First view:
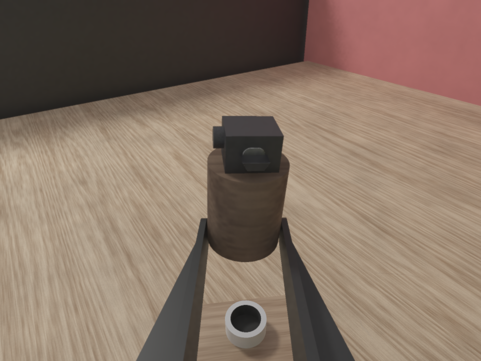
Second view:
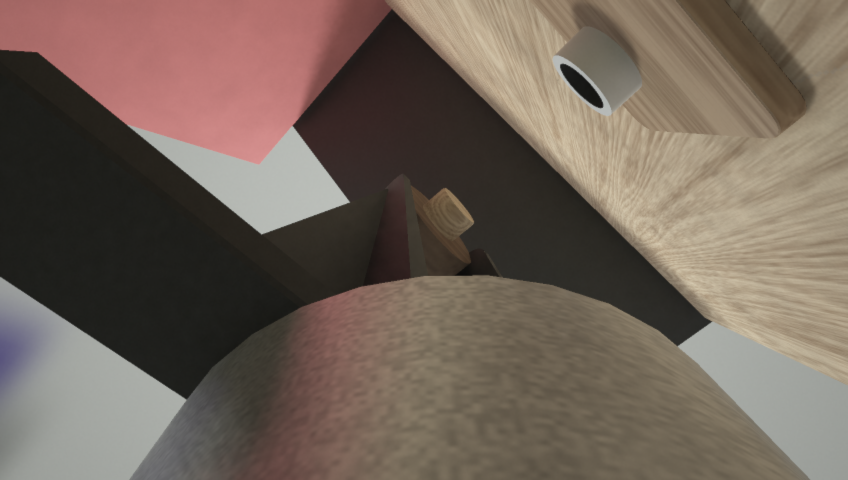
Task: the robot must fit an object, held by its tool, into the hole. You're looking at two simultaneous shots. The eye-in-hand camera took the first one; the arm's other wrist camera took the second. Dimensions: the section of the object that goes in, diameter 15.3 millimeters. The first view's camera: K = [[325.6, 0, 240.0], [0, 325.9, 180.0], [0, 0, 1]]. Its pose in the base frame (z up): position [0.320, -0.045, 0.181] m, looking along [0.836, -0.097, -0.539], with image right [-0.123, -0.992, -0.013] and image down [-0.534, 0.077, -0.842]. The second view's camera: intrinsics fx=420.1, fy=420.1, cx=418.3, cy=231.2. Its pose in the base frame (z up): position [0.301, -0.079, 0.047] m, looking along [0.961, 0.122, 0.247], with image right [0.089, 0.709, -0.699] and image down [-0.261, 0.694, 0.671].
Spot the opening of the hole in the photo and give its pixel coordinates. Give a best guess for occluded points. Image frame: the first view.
(245, 318)
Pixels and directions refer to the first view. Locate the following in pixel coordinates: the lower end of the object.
(241, 249)
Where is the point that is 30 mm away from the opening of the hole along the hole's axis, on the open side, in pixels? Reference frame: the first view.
(245, 282)
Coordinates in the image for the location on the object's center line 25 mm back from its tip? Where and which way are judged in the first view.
(244, 209)
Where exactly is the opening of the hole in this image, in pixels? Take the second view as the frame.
(581, 86)
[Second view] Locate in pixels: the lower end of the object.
(459, 205)
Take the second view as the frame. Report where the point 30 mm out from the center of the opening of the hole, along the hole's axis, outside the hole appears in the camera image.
(503, 160)
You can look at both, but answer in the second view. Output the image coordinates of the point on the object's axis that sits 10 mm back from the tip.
(436, 224)
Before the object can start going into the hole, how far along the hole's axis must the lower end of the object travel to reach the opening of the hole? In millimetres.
50 mm
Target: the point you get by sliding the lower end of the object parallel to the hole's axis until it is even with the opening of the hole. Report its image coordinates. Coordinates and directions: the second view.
(580, 90)
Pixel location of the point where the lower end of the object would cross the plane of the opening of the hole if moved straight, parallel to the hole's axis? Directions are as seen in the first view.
(242, 312)
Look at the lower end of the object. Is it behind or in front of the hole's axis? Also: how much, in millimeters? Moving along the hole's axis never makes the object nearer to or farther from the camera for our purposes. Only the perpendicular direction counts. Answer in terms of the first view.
3 mm behind
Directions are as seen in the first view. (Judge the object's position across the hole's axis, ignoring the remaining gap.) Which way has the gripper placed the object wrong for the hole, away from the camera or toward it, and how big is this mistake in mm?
Away from the camera, 3 mm.
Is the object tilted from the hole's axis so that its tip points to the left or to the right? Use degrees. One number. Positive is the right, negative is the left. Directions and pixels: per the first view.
-4
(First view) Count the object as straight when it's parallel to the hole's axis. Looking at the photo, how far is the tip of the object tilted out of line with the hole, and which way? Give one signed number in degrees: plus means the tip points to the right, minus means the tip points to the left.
-4°
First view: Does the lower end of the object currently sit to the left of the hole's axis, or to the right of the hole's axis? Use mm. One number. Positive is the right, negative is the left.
-2
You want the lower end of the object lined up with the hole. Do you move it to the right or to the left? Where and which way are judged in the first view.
right
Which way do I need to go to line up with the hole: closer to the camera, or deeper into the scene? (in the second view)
Closer to the camera.
